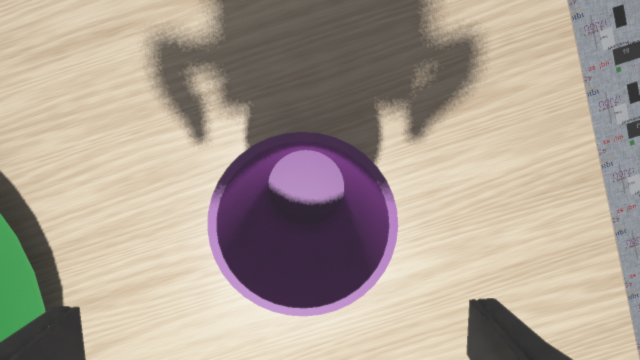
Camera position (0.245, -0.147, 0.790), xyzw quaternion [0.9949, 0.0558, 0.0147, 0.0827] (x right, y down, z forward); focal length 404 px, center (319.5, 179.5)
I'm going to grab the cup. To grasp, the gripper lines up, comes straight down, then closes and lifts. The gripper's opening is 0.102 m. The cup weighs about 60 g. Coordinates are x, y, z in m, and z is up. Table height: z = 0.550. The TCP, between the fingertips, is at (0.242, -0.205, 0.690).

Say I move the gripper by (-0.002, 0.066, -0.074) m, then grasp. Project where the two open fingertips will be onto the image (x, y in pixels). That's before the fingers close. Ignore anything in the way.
(180, 93) and (422, 91)

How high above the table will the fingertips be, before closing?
0.066 m

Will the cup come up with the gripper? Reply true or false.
false

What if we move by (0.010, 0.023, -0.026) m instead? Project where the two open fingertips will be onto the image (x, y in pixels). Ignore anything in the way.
(161, 227) and (479, 223)

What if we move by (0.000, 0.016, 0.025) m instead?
(13, 329) and (528, 319)
